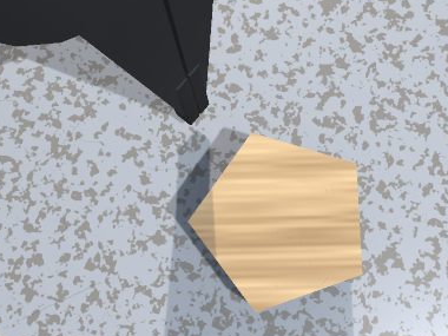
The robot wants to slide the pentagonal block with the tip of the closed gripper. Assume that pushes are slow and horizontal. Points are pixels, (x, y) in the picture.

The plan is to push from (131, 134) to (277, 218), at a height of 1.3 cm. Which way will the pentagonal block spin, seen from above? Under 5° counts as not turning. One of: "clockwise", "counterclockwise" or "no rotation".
no rotation
